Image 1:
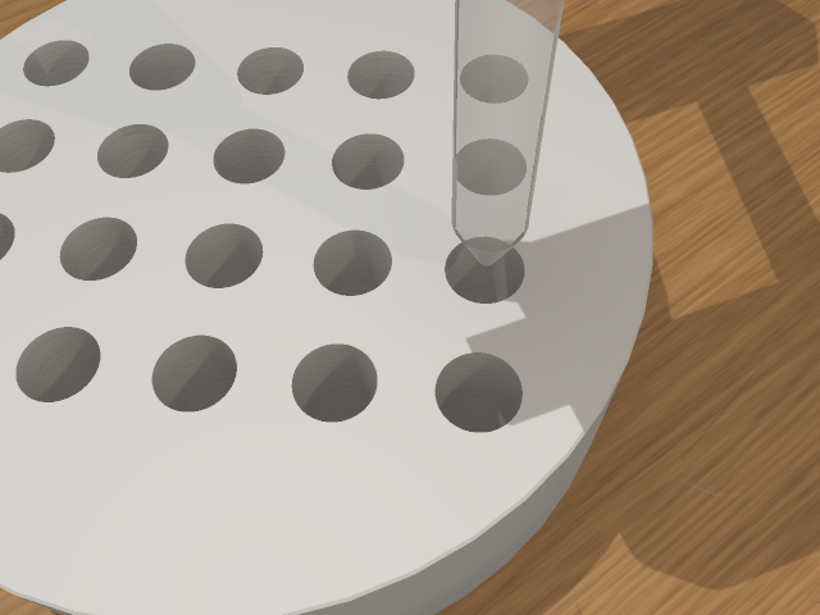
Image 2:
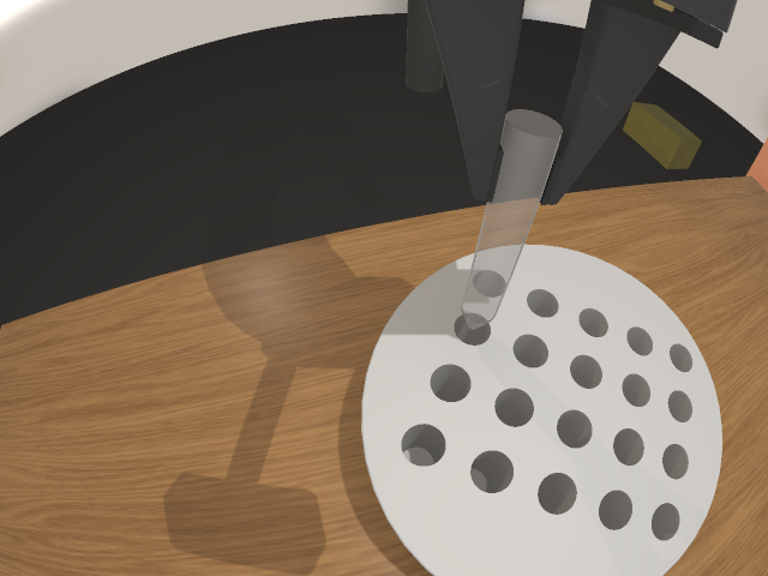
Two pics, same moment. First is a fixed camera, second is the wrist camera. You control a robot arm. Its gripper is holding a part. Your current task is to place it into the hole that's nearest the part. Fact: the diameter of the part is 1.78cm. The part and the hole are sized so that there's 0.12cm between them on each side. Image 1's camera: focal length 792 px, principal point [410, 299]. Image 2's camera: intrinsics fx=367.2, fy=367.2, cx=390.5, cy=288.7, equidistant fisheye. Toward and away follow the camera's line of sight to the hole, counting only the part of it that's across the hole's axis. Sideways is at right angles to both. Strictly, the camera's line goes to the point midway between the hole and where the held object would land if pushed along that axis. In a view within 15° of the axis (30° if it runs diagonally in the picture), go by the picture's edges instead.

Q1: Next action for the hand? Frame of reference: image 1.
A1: It's lined up and straight, so push it straight in.
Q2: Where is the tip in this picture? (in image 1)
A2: [486, 258]
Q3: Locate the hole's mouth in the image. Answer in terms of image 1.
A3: [484, 269]
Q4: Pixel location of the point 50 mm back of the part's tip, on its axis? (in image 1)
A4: [499, 114]
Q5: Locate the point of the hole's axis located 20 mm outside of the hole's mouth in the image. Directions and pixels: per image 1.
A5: [488, 221]
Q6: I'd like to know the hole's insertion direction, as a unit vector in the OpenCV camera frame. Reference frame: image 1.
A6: [0.04, 0.51, 0.86]
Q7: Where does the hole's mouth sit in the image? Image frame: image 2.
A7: [472, 328]
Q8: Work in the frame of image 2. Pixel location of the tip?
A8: [473, 325]
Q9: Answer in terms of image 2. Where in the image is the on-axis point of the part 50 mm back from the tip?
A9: [494, 262]
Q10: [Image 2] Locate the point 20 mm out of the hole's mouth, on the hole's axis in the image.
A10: [480, 307]
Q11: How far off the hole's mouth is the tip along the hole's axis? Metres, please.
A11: 0.0039 m
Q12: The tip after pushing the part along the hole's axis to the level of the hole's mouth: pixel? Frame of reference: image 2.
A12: [471, 329]
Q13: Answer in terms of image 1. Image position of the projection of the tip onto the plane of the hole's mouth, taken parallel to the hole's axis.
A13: [486, 266]
